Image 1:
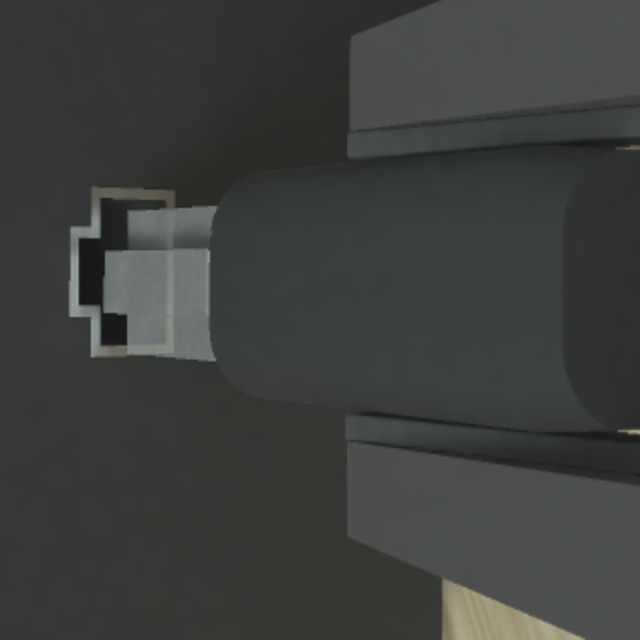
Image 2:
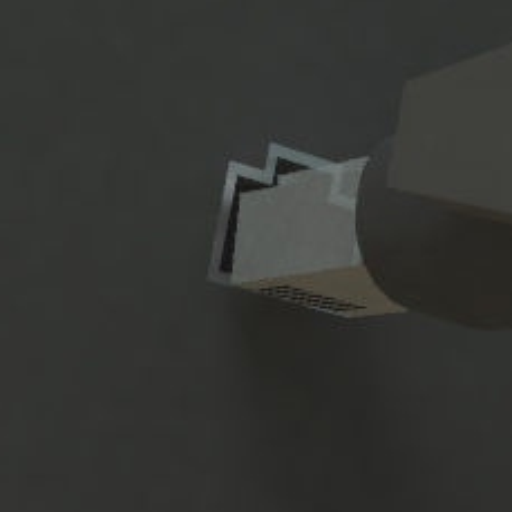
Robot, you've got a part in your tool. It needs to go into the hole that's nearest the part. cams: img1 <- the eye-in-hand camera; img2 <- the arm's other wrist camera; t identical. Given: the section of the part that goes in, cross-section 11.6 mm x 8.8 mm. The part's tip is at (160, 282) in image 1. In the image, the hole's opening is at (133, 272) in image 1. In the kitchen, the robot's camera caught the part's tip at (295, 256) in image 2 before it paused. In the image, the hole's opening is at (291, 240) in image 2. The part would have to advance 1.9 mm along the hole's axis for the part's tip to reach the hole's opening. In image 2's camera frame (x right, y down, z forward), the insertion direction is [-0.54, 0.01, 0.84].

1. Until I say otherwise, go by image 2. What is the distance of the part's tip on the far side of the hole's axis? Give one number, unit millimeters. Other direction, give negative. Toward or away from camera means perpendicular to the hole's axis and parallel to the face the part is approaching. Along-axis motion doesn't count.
-1

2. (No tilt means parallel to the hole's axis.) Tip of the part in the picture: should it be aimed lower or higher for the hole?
higher

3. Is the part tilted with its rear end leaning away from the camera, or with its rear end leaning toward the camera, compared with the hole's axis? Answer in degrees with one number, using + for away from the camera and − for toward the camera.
+2
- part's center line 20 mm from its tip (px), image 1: (313, 284)
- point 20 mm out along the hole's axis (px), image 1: (311, 273)
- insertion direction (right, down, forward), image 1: [-0.54, 0.01, 0.84]
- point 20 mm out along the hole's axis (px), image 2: (487, 249)
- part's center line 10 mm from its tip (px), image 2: (390, 241)
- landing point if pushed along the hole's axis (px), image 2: (278, 256)
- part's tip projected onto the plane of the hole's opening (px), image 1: (145, 282)

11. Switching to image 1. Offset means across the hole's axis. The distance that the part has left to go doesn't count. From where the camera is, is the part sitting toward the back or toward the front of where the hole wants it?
back

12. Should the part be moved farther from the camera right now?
No
